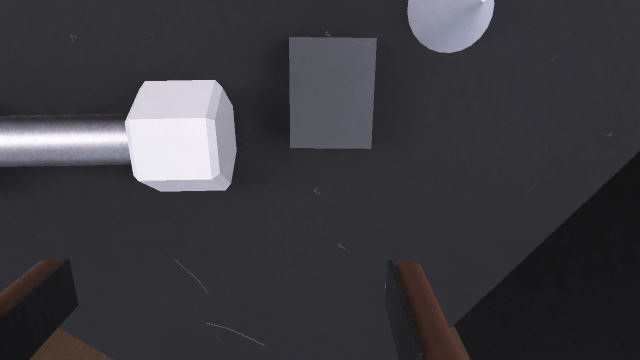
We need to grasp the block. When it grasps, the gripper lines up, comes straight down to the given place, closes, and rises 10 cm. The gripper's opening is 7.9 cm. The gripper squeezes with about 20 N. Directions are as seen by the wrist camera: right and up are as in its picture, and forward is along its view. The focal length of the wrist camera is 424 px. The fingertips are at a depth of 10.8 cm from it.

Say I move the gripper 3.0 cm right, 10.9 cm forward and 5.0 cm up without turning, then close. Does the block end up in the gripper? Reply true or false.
true

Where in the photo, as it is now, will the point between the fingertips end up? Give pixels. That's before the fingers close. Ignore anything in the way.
[333, 133]
